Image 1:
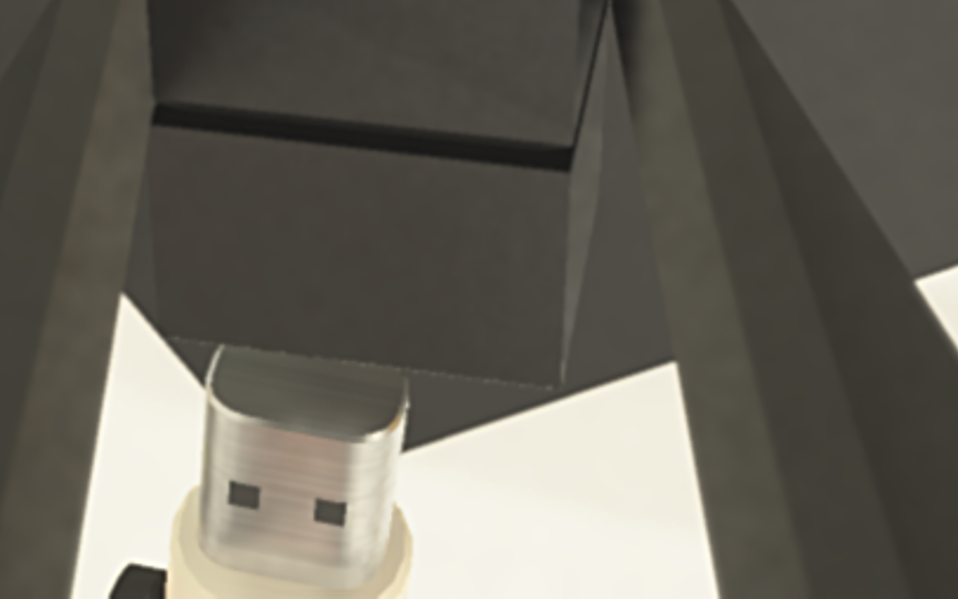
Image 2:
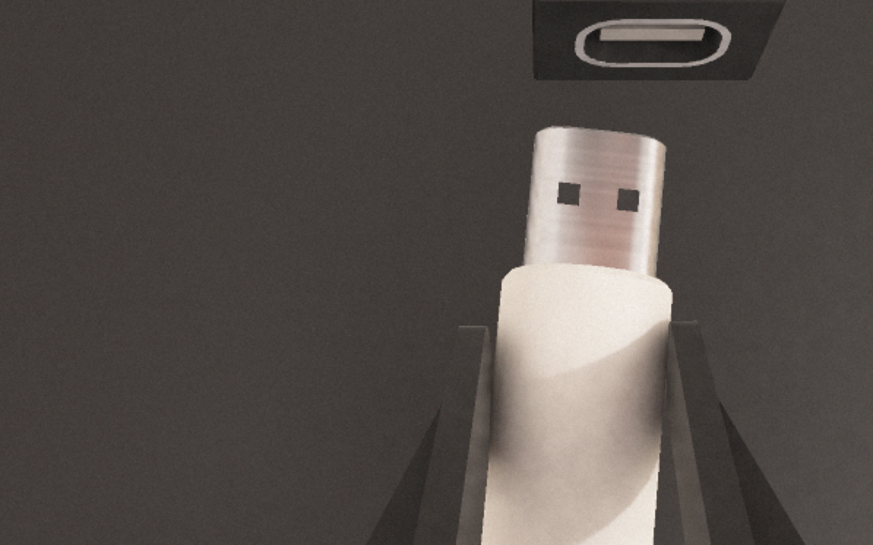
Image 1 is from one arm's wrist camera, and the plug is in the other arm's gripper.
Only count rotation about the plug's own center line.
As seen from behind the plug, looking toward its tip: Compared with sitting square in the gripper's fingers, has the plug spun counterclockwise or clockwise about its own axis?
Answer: clockwise
